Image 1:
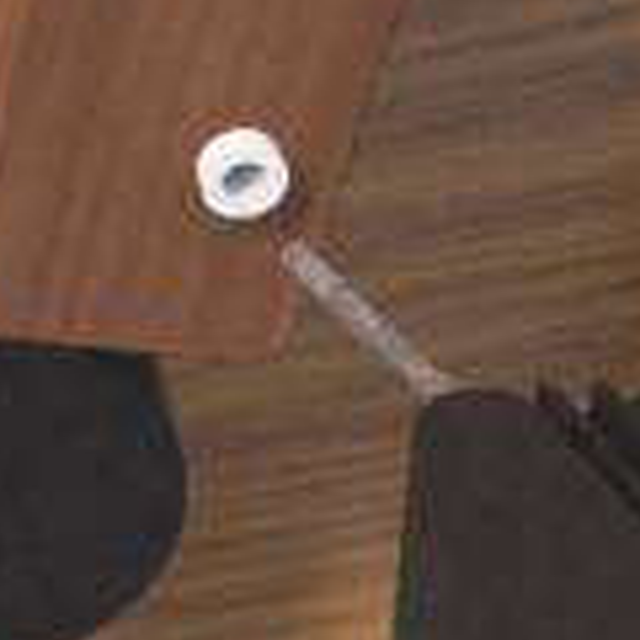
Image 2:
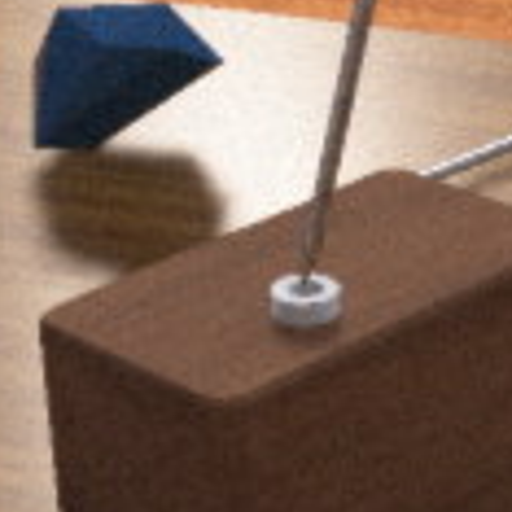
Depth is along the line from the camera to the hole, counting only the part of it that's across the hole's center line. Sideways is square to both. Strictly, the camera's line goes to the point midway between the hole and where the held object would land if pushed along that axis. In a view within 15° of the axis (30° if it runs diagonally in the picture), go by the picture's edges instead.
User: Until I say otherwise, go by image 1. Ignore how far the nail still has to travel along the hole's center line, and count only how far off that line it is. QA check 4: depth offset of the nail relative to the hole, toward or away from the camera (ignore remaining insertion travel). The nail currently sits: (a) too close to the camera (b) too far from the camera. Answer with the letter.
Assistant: b
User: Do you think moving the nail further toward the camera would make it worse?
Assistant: No
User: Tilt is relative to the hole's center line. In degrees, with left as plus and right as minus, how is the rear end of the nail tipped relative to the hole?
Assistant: -9.0°
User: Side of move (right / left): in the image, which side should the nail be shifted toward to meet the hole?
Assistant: Left
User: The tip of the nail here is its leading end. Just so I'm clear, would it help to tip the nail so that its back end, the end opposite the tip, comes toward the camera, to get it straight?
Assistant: No
